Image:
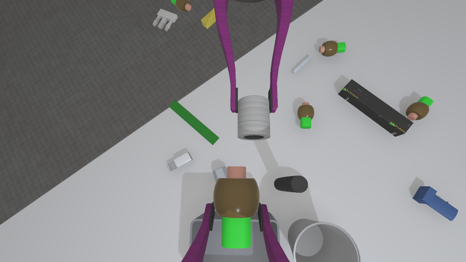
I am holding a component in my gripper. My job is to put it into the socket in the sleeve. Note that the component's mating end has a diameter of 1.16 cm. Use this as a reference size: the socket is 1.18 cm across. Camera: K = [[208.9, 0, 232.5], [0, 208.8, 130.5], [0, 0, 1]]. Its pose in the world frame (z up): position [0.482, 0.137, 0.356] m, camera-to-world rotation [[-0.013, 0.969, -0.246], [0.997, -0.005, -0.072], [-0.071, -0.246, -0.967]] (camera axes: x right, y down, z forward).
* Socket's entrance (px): (253, 137)
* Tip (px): (236, 166)
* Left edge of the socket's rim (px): (244, 137)
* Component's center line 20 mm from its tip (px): (236, 201)
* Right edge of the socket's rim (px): (263, 137)
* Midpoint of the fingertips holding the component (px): (236, 207)
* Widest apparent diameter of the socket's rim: 19 px
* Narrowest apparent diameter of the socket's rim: 4 px
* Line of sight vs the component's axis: 87°
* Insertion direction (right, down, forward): [0.01, -0.97, 0.23]
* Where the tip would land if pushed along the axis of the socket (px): (236, 137)

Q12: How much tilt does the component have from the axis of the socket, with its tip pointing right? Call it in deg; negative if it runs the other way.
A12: 0

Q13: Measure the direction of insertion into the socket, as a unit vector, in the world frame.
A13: [-1.00, 0.00, 0.02]

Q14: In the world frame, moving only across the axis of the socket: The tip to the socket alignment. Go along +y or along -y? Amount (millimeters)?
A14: 10.7 mm +y

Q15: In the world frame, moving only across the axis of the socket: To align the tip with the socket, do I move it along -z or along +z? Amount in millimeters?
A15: Hard to tell from this view: somewhere between 5.0 mm -z and 8.0 mm +z. I'd look again from closer, or from another side.
